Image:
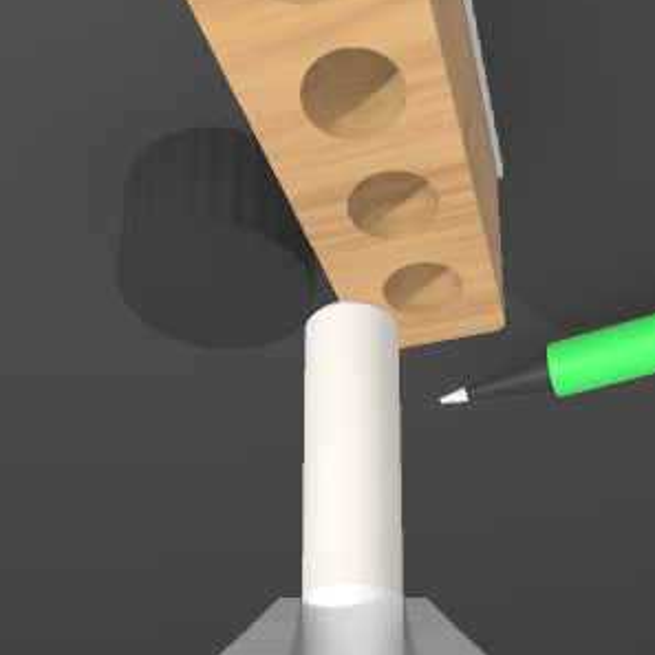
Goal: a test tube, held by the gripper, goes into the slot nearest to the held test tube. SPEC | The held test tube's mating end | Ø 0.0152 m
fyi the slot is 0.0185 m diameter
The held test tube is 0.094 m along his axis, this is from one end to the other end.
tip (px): [351, 326]
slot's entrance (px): [353, 96]
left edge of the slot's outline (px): [300, 96]
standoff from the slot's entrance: 4.4 cm
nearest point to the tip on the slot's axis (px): [353, 312]
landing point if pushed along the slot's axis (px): [352, 113]
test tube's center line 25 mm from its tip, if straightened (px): [351, 464]
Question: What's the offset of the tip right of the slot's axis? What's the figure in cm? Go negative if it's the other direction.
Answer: 0.0
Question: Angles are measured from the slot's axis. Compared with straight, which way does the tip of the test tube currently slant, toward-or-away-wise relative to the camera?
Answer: Toward the camera
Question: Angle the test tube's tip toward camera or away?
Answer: away
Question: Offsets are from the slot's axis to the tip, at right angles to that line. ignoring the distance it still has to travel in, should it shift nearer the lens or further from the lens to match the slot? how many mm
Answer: nearer the lens, 4 mm
